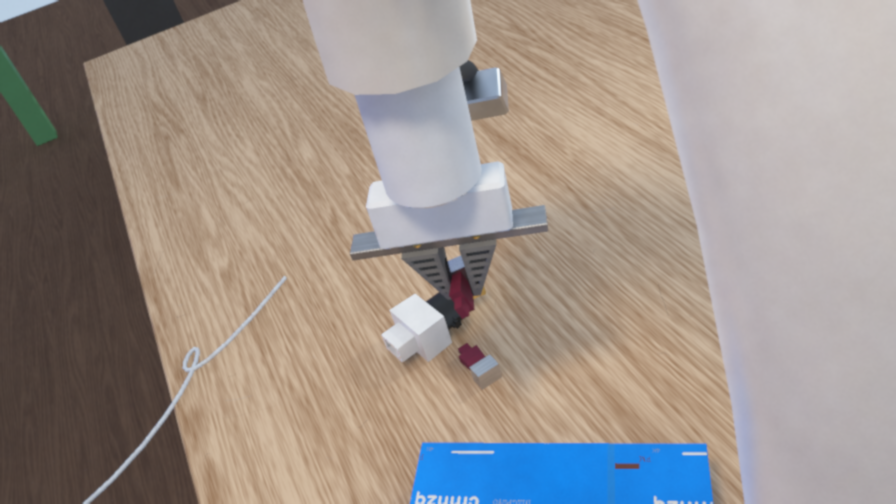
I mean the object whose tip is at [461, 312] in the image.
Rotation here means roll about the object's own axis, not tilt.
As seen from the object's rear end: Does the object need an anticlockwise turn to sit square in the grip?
Yes
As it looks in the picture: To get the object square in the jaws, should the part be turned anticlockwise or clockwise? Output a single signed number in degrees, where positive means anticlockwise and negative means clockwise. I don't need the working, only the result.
-18
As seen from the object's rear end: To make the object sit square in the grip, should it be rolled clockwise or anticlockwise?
Anticlockwise
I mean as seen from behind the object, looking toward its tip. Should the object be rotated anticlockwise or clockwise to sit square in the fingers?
Anticlockwise
